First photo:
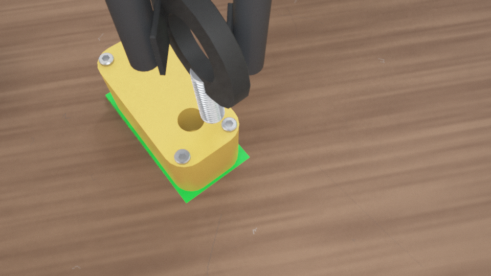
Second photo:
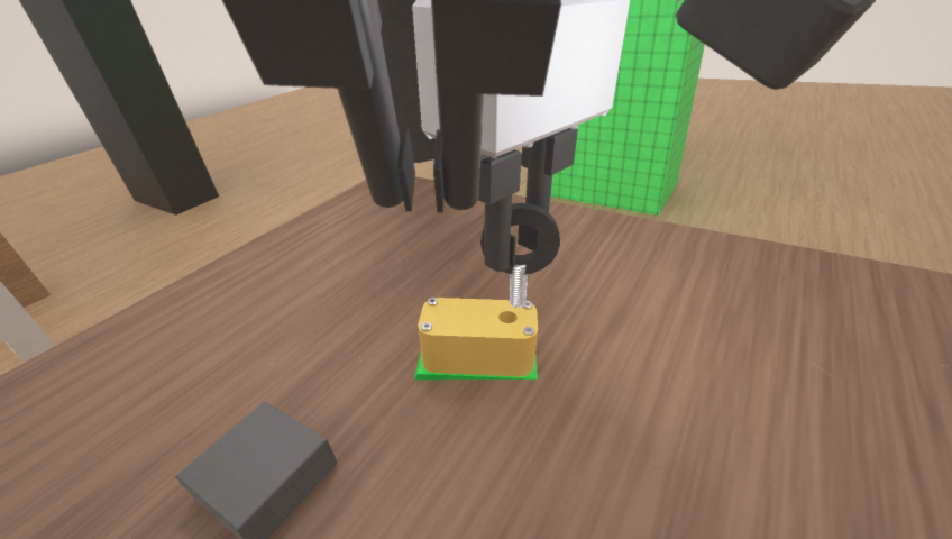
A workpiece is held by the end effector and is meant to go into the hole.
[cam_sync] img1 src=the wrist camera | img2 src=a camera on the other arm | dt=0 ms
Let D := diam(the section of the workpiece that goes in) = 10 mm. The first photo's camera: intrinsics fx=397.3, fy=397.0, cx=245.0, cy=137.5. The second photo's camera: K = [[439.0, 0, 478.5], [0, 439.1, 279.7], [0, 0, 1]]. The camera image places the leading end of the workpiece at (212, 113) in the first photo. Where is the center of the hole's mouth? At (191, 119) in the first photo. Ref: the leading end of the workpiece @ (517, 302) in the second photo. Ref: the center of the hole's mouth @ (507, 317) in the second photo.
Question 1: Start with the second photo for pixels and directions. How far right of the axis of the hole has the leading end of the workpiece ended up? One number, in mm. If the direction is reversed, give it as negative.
5

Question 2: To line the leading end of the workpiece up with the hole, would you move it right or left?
Left

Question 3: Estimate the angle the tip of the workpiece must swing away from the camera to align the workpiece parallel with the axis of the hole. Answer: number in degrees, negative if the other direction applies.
-3

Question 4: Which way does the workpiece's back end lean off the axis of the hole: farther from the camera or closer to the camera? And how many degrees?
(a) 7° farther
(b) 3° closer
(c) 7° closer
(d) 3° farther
b

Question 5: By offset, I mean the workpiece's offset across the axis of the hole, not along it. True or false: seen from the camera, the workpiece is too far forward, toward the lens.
False

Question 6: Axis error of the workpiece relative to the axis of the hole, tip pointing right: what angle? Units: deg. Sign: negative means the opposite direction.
1

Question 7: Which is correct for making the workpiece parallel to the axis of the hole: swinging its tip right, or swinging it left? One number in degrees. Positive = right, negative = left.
-1

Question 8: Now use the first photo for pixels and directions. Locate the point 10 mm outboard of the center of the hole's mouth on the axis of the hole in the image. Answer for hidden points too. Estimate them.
(188, 107)

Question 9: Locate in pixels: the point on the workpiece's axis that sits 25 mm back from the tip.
(205, 78)

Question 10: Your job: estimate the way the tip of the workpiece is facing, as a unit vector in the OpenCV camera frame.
[0.01, 0.41, 0.91]

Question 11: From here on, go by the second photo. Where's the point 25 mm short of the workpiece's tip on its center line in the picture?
(519, 268)

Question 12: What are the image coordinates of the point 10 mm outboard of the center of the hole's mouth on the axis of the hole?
(508, 303)

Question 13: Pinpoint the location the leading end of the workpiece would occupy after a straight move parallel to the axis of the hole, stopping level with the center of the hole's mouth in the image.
(517, 309)

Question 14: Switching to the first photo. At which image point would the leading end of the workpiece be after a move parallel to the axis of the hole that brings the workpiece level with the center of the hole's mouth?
(213, 119)
